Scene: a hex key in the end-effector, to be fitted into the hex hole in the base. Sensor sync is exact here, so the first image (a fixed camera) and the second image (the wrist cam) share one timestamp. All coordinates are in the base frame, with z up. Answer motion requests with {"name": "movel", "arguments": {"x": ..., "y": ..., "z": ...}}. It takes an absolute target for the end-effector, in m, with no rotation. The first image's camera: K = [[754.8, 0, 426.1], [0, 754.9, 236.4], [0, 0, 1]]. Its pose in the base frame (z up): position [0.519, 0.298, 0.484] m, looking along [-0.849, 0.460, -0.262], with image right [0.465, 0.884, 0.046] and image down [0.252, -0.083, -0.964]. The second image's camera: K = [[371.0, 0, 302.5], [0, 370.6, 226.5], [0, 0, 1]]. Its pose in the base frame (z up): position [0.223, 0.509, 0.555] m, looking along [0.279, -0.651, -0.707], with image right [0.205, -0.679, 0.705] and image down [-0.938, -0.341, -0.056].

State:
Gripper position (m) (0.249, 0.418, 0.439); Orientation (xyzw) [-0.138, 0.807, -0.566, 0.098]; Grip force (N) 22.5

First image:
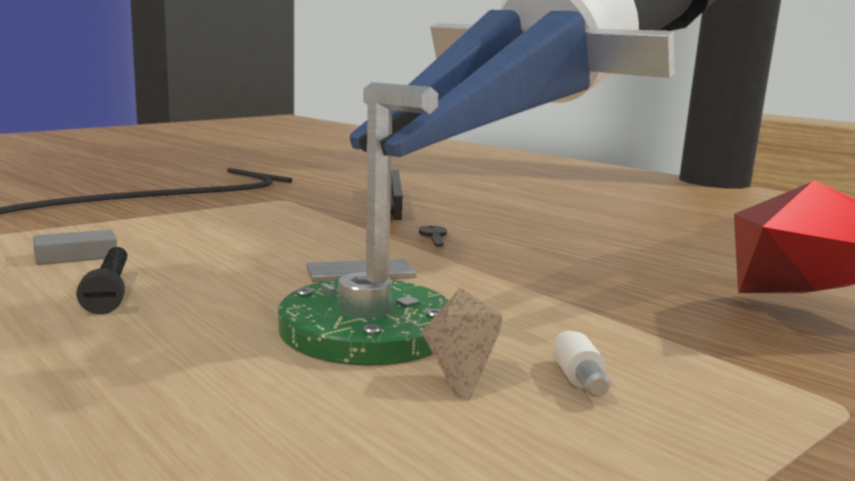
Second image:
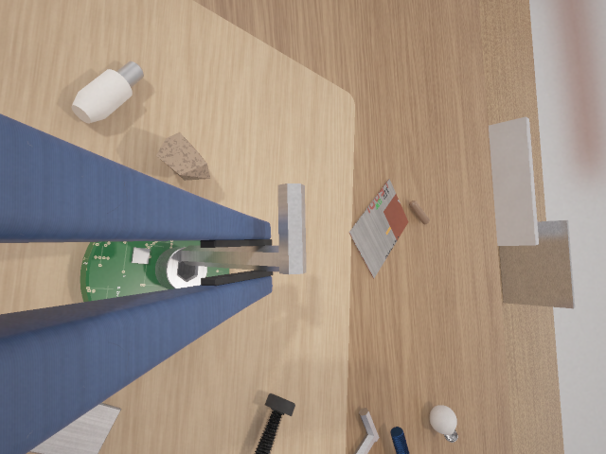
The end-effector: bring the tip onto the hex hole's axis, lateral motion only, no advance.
{"name": "movel", "arguments": {"x": 0.242, "y": 0.415, "z": 0.439}}
